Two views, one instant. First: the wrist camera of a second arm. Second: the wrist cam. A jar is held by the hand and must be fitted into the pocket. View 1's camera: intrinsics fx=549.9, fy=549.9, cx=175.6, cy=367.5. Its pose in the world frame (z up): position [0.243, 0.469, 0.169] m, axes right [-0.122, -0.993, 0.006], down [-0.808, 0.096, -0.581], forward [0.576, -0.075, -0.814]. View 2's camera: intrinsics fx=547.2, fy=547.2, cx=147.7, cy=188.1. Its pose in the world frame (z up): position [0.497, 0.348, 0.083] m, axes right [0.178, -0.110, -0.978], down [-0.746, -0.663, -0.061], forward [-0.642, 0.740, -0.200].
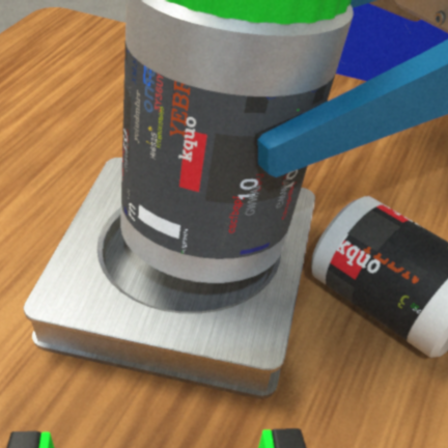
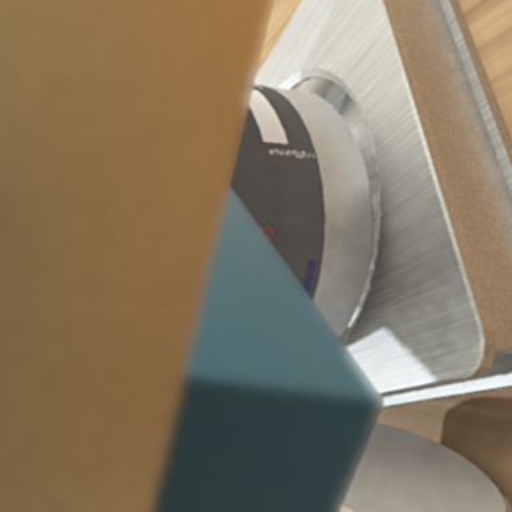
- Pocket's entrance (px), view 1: [189, 244]
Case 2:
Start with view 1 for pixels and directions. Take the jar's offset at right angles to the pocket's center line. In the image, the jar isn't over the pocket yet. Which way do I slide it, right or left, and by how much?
Left, 5 mm
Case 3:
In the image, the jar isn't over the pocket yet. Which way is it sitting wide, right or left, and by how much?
Right, 5 mm
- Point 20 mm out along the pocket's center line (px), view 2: [216, 210]
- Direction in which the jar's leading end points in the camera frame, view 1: [-0.10, 0.65, 0.76]
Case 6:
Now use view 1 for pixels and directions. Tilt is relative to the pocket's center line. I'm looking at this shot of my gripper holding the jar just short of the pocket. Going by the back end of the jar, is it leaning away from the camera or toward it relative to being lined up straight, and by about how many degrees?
Away from the camera, 5.3°
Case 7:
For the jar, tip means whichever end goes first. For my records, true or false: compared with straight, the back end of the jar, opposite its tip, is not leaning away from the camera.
False
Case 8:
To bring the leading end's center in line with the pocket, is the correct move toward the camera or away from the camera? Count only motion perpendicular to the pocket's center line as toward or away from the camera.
Toward
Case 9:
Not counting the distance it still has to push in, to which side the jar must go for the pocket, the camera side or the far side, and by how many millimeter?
To the camera side, 3 mm.
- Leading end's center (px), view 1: [202, 232]
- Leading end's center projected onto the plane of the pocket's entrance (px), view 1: [201, 240]
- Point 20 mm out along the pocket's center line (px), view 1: [190, 203]
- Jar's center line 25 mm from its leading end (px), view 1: [211, 175]
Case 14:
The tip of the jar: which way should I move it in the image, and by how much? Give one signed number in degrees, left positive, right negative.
-5.0°
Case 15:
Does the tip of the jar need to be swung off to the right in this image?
Yes.
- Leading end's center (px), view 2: [285, 224]
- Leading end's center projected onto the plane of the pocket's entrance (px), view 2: [300, 225]
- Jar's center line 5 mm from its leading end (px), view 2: [267, 223]
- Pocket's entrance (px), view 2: [291, 214]
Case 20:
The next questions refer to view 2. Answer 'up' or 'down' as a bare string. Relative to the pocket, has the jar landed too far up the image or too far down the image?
down
